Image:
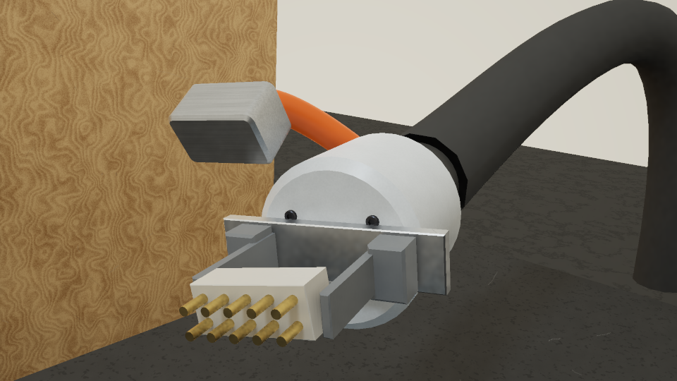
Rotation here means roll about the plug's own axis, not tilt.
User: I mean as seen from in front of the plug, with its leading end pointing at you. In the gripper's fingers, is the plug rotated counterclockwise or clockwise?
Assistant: Counterclockwise
